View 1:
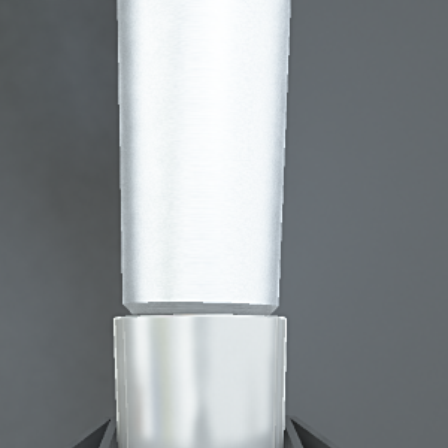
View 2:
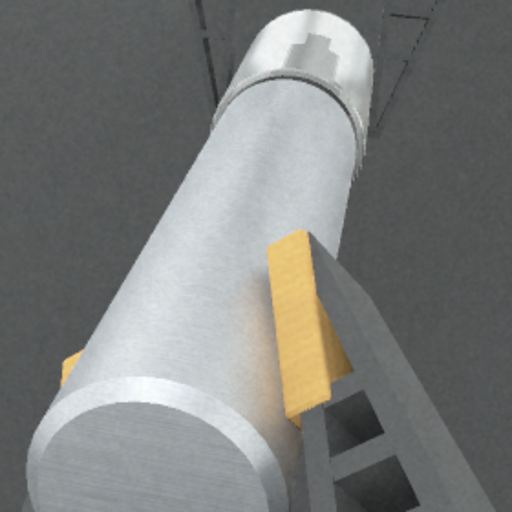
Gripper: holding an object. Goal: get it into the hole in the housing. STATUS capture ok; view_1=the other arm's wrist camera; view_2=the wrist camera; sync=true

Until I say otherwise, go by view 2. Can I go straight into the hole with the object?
Yes. It's lined up and straight, so push it straight in.
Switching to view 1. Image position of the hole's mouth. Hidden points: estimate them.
(200, 317)
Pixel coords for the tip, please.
(200, 315)
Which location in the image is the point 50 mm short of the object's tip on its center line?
(203, 41)
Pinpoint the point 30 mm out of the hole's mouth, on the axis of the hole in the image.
(199, 160)
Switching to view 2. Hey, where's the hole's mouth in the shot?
(286, 144)
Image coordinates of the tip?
(285, 144)
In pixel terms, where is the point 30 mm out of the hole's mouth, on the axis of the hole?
(270, 193)
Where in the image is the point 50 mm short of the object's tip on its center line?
(253, 231)
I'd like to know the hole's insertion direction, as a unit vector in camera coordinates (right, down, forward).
[0.19, -0.37, 0.91]
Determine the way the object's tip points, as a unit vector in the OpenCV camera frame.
[0.21, -0.35, 0.91]
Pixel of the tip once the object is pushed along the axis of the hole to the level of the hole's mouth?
(286, 144)
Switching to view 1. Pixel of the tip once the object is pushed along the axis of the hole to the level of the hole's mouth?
(200, 317)
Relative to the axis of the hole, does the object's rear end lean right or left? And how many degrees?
Right, 1 deg
